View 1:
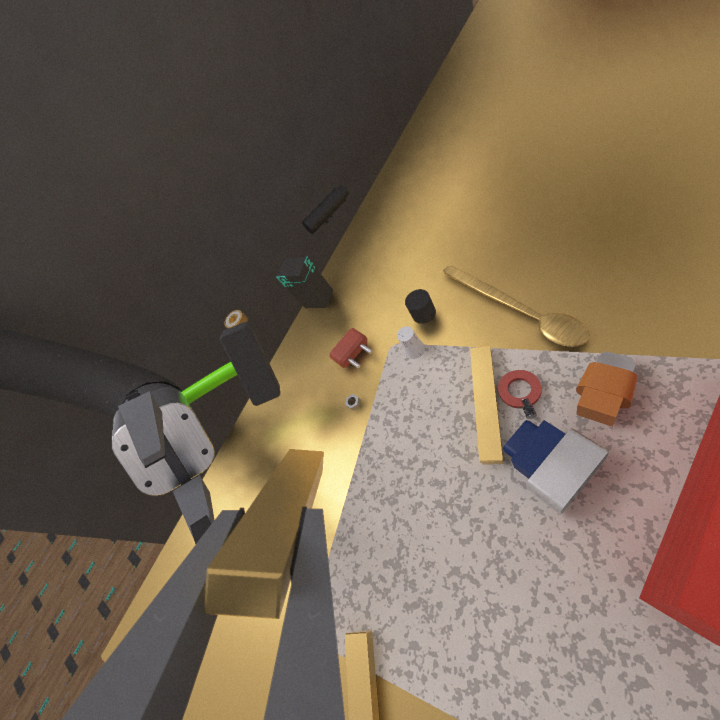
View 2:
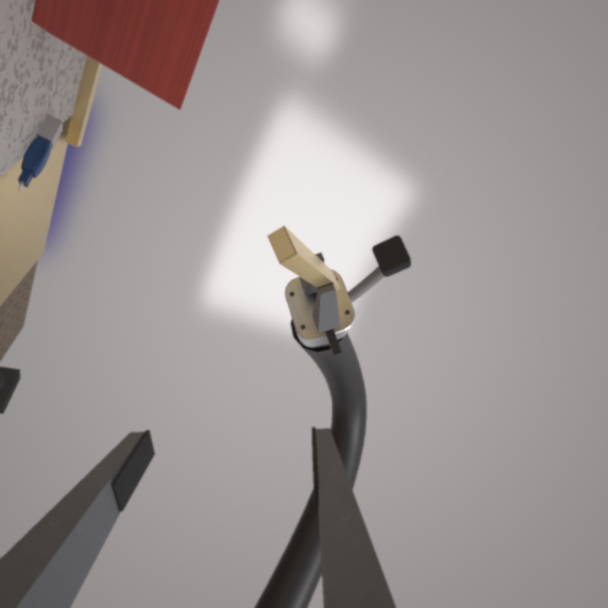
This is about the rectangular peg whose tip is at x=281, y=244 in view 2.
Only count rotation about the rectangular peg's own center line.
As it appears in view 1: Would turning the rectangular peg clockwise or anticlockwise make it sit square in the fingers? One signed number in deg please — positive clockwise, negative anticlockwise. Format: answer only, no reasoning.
-5

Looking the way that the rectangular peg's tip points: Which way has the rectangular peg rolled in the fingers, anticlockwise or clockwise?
Clockwise

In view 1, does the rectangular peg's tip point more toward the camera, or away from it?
Away

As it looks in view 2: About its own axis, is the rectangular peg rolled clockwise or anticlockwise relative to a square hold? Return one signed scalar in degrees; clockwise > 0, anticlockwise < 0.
-5

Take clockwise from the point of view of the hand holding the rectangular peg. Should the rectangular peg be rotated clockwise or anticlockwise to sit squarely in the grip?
Anticlockwise
